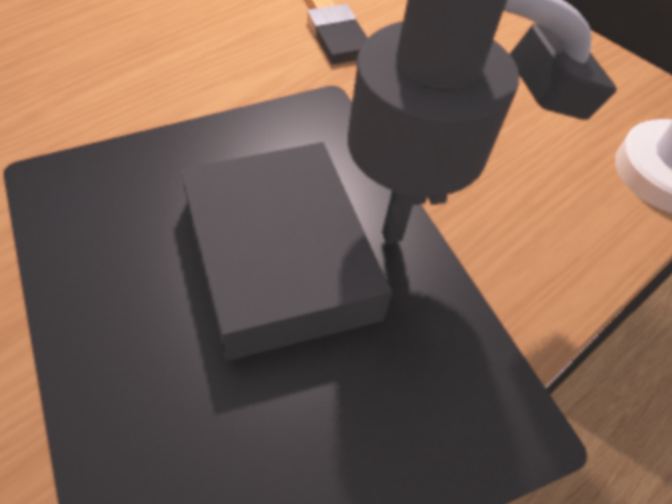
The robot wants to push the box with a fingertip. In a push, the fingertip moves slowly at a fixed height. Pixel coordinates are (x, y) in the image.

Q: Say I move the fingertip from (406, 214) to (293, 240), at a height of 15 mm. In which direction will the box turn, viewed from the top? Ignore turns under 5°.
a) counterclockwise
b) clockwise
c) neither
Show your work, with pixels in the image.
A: In the image, it goes mostly left.
The center of mass is at (279, 242).
The push's line passes through the center of mass.
Pushing left, through the center of mass, slides it with almost no turn.
Answer: c
